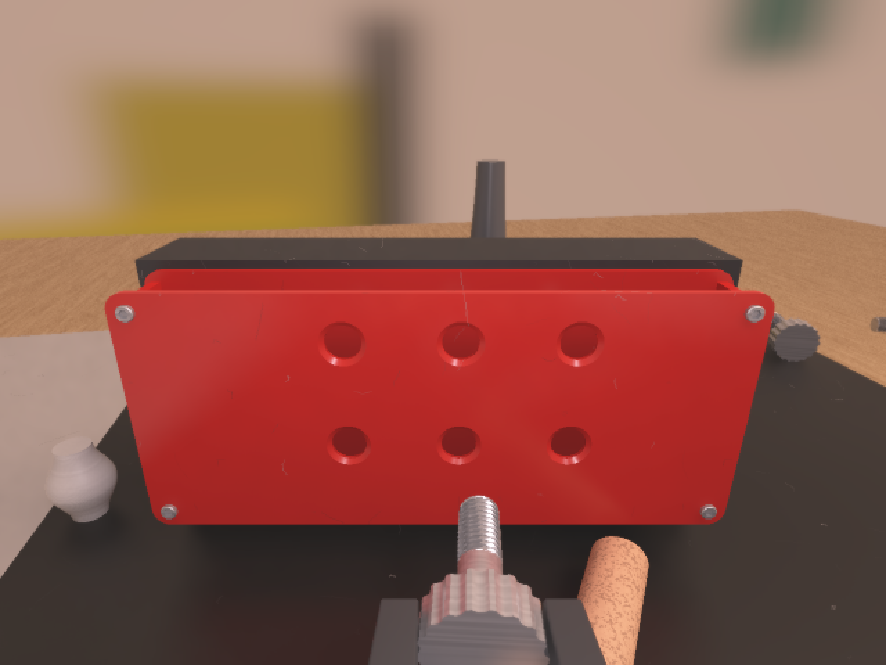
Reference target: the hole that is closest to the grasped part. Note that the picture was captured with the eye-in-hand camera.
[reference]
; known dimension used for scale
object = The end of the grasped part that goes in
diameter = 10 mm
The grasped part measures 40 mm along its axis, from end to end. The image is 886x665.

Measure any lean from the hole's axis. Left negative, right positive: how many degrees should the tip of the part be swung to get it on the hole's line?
-3.6°
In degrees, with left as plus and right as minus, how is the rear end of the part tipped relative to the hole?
+3.6°
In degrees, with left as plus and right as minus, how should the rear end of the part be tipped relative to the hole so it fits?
-3.6°
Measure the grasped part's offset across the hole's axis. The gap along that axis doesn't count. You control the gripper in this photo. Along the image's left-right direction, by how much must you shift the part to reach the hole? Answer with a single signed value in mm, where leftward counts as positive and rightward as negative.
+3.6 mm
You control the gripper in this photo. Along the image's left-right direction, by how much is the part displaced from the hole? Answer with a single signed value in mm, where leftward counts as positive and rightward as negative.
-3.6 mm
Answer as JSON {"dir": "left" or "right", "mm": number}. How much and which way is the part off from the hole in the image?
{"dir": "right", "mm": 3.6}
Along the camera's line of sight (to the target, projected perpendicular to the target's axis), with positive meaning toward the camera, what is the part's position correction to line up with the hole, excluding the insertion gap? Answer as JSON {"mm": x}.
{"mm": 1.3}
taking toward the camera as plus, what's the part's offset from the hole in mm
-1.3 mm
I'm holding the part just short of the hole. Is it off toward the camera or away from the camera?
It's off away from the camera.
